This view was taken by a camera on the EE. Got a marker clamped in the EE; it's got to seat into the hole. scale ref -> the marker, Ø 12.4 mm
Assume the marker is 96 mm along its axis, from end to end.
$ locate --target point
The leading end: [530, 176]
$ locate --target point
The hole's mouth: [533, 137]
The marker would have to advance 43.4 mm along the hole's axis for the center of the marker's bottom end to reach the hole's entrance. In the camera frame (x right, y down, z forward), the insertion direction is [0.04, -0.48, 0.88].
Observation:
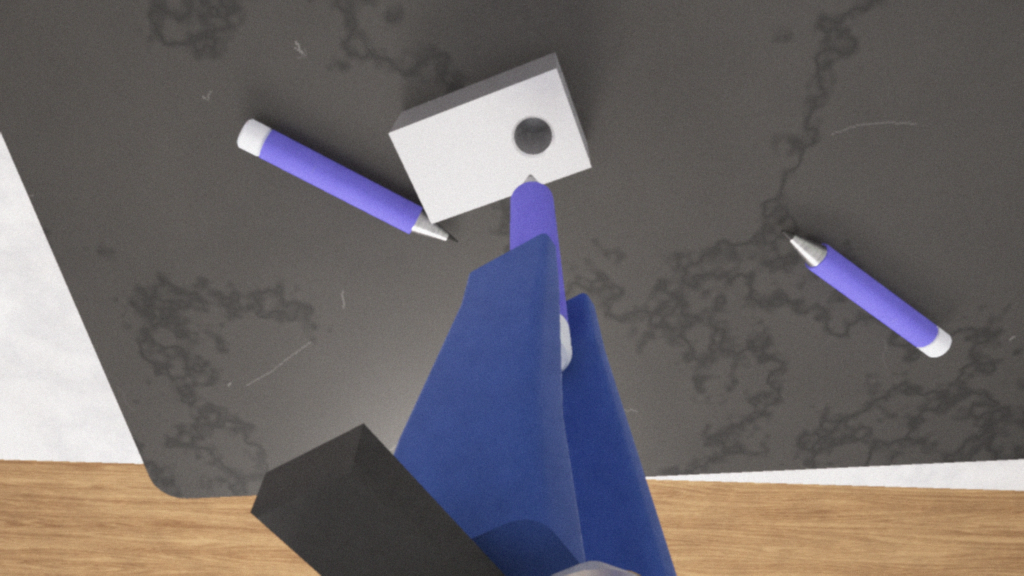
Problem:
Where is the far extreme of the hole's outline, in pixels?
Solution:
[532, 155]
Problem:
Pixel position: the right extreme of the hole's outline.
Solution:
[552, 137]
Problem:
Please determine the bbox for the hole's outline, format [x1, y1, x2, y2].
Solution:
[513, 118, 552, 155]
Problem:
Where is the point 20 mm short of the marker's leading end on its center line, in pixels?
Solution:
[531, 202]
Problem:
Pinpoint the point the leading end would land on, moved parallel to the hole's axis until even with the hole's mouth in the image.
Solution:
[532, 134]
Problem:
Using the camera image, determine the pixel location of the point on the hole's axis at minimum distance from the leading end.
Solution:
[531, 178]
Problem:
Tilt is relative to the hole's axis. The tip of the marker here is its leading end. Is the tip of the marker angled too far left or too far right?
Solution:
Too far left
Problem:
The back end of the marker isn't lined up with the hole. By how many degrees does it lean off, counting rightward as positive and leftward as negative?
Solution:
+2°
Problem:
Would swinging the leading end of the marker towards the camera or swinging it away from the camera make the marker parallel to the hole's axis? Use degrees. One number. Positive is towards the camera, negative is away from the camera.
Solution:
-2
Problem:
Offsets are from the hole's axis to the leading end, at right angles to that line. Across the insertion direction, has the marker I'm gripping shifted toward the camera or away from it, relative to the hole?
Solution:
It has shifted toward the camera.
